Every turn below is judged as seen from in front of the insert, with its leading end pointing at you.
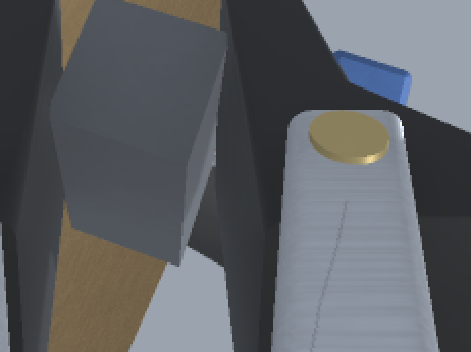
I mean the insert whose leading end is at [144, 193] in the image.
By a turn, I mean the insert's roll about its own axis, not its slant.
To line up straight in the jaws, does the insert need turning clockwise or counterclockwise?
clockwise
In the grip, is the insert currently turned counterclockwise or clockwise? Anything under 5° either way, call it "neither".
counterclockwise
